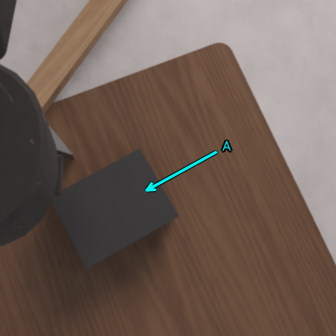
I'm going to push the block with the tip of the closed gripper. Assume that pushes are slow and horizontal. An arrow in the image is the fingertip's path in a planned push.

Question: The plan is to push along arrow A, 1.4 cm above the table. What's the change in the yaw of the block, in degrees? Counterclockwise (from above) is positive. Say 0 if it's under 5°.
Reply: 0
